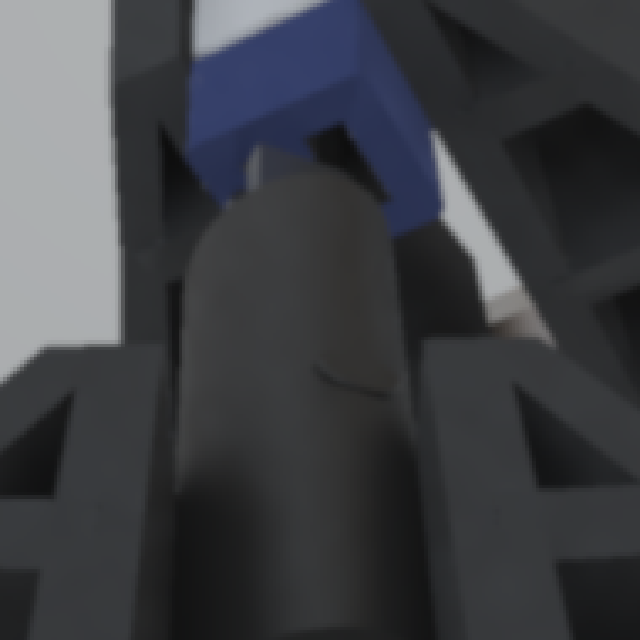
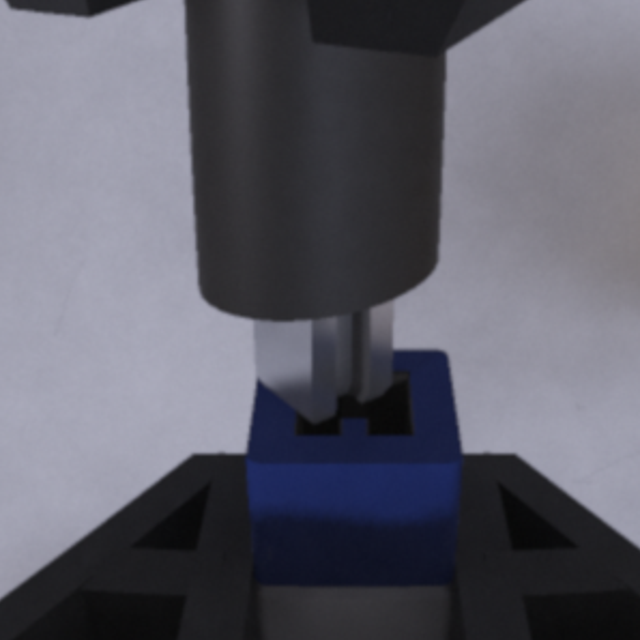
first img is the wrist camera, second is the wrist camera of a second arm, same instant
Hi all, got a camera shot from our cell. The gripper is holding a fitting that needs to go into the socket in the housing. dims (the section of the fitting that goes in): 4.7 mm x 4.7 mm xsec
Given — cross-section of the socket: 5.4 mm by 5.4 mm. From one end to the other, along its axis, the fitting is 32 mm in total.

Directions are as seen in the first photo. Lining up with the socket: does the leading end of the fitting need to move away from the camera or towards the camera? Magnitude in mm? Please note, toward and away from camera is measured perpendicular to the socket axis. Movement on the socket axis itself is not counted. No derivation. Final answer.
0.0 mm

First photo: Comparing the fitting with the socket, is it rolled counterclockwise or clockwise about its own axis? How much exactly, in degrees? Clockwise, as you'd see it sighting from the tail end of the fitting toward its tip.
Counterclockwise, 38°

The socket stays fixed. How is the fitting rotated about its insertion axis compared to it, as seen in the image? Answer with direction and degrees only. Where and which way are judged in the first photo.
counterclockwise 38 degrees

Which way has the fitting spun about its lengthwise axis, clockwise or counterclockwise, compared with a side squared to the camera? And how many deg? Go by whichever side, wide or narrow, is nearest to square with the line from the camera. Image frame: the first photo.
Clockwise, 25°

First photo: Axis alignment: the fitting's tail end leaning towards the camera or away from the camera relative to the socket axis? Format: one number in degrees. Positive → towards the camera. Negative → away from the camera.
+1
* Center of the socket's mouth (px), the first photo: (317,183)
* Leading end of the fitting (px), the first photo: (283,187)
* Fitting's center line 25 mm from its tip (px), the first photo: (297,584)
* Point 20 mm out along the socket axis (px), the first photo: (336,487)
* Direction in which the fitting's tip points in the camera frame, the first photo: [-0.03, -0.44, 0.90]
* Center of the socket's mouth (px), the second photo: (354,402)
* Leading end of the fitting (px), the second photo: (323,390)
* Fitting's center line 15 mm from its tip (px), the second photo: (321,94)
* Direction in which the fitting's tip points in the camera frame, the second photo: [-0.01, 0.94, 0.35]
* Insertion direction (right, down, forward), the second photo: [0.00, 0.93, 0.36]
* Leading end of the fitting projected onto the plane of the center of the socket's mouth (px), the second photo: (323,393)
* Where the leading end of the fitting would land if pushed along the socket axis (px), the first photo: (283,185)

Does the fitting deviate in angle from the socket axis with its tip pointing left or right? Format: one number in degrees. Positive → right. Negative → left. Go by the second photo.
0
